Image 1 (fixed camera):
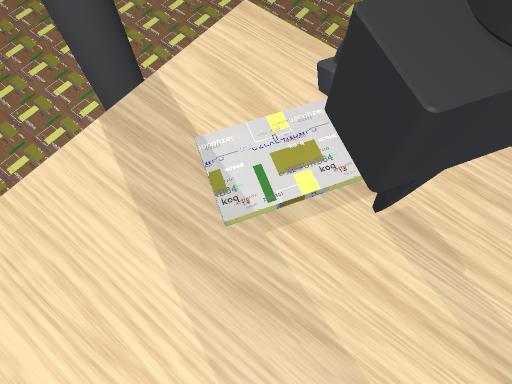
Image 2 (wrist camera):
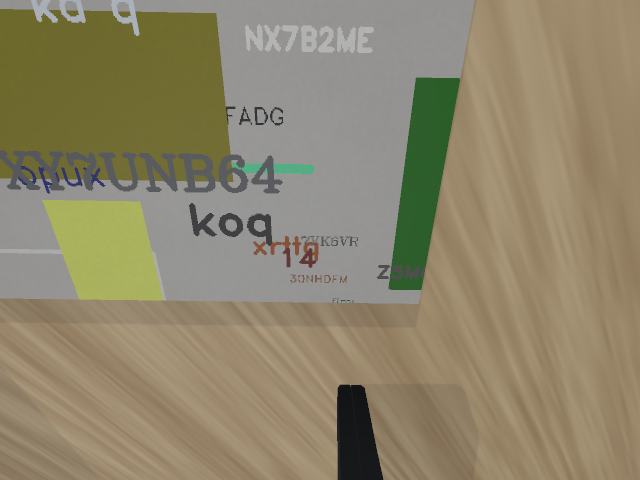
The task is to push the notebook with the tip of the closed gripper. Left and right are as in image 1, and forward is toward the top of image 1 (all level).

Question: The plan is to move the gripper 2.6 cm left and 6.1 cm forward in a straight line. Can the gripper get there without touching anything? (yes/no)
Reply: no
